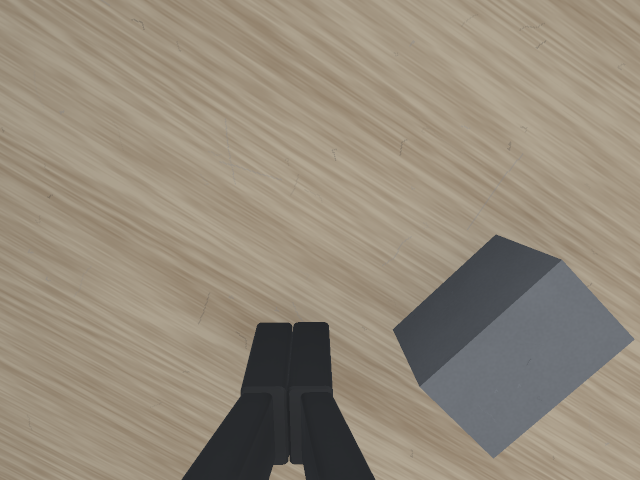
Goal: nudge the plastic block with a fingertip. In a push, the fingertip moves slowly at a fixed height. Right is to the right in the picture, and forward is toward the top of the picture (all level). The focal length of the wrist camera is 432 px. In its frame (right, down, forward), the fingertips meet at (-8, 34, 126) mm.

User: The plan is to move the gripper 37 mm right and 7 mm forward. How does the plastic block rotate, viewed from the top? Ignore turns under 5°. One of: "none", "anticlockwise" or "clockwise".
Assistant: none
